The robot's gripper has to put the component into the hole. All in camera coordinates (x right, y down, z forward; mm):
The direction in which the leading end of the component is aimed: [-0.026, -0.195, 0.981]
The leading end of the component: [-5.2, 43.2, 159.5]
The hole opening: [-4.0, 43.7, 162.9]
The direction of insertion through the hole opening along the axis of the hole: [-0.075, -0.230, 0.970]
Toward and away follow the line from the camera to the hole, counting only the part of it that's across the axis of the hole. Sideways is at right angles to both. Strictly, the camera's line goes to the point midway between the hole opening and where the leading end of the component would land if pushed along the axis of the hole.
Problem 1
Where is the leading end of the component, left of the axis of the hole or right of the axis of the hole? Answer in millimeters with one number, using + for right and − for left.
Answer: -1
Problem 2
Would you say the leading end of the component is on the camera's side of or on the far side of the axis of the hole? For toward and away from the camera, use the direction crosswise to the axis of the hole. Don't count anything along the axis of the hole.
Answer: Camera's side
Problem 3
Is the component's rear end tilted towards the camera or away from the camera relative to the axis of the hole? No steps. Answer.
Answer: Towards
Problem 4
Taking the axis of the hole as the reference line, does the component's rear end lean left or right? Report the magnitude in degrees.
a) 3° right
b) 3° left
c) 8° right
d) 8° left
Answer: b
